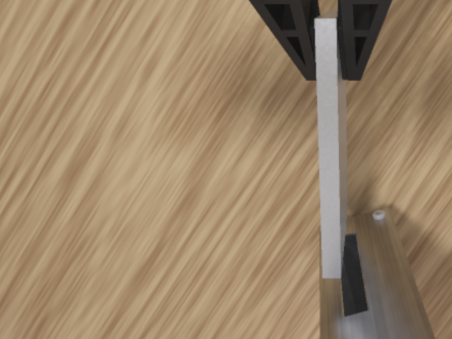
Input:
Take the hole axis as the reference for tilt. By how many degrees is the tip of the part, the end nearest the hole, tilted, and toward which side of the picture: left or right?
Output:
12.0° to the left
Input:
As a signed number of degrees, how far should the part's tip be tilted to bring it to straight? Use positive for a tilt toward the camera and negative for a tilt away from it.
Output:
+2.9°
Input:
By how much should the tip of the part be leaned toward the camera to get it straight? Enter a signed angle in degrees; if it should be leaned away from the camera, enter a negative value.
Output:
2.9°
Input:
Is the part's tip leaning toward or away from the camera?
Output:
It's leaning away from the camera.
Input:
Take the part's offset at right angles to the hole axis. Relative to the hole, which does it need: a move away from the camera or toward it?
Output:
toward
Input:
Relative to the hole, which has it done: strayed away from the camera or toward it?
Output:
away
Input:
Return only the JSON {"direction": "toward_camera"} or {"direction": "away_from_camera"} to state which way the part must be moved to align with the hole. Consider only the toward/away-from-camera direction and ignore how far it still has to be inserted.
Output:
{"direction": "toward_camera"}
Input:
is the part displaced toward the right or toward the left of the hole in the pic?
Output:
toward the left
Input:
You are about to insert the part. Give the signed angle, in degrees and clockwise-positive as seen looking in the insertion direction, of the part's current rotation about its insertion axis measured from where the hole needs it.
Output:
+6.8°
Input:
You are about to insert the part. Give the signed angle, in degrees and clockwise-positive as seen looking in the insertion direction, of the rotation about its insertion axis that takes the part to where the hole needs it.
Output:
-6.8°
